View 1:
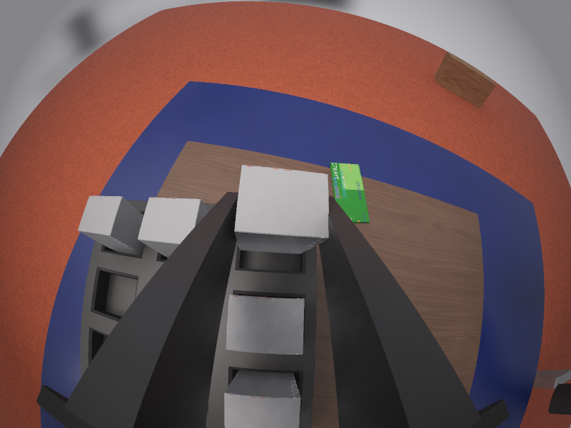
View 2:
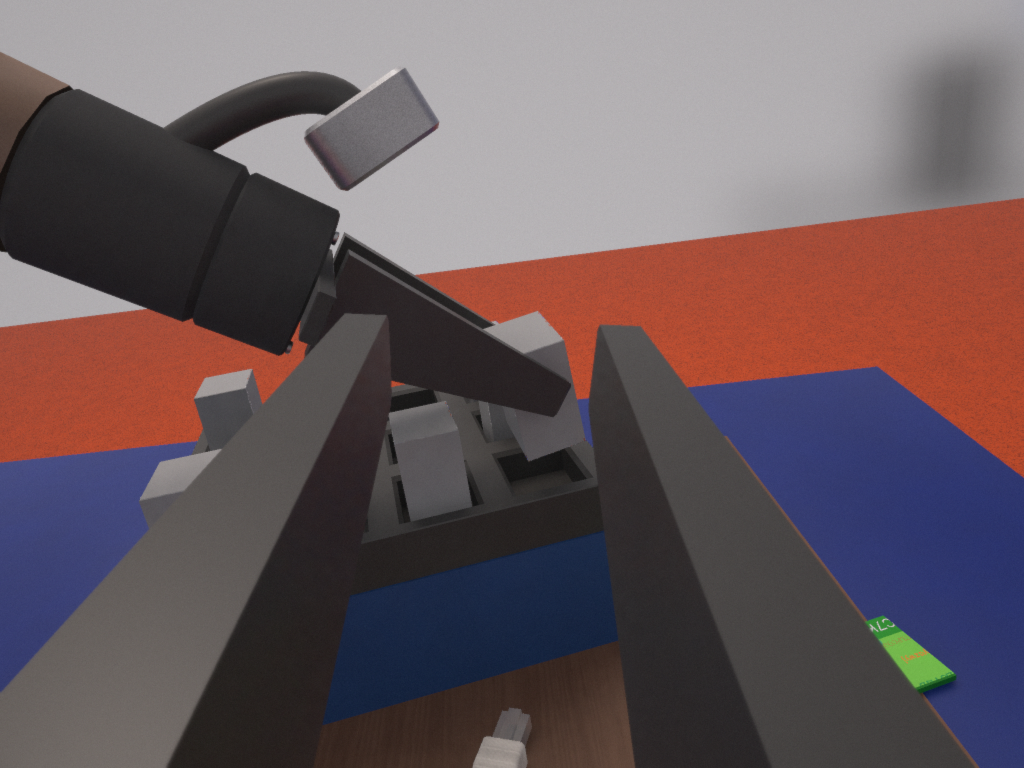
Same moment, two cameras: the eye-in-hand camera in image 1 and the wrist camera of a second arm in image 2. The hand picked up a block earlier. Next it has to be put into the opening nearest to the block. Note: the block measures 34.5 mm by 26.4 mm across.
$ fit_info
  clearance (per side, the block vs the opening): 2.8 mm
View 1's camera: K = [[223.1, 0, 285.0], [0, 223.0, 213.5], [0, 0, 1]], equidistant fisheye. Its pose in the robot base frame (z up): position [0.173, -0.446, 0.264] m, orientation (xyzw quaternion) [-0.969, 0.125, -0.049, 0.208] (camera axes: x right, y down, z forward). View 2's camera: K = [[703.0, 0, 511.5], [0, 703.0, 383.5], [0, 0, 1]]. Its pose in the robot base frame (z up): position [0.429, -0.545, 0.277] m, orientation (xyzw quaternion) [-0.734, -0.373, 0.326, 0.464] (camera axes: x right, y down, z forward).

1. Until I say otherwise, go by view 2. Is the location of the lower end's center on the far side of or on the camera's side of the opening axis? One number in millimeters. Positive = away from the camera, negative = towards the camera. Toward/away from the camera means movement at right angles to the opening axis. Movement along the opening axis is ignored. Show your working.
View 2: lower end at [545, 431], opening at [539, 464]
View 1: lower end at [271, 229], opening at [271, 244]
Let g be the gap along the axis, d the offset away from view 2's camera, and s the offset to the right in view 2
s ≈ 4.3 mm
In view 2 it looks 14.3 mm out along the axis: 0.89 g + 0.46 d = 14.3
In view 1 it looks 0.2 mm across the axis (right is positive): -0.95 d + 0.32 s = 0.2
Solving: g = 15.4 mm, d = 1.2 mm
Answer: 1.2

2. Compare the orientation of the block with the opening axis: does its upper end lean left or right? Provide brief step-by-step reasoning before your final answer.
Lower end at [545, 431]
30 mm back along its center line: [530, 374]
If it were straight, that would be at [537, 369]
The difference has a component of 6.8 px left
At about 2.33 px/mm, that's 6.8 / 2.33 = 2.9 mm
Its upper end leans asin(2.9 / 30) = 6° that way, so its lower end points right
Answer: left

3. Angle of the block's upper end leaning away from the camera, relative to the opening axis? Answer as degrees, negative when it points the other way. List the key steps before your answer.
If it were straight, the block would be seen about 65° from end-on
It's seen about 57° from end-on
Its upper end leans 65 - 57 = 8° towards the camera, so its lower end points away from the camera
Answer: -8
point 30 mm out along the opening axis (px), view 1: [271, 228]
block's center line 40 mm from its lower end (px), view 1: [281, 208]
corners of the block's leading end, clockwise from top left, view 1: [243, 205], [300, 210], [299, 254], [239, 250]
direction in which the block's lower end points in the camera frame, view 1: [-0.16, 0.29, 0.94]
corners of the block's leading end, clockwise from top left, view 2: [507, 423], [559, 404], [586, 441], [528, 461]
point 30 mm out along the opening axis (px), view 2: [531, 404]
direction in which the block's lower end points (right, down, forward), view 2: [0.23, 0.84, 0.49]
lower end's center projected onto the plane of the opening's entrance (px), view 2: [549, 462]
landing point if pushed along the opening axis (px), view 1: [271, 238]

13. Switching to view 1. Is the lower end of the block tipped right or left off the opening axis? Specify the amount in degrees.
left, 6°

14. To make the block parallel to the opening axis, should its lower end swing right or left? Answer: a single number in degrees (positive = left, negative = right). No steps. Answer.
-6
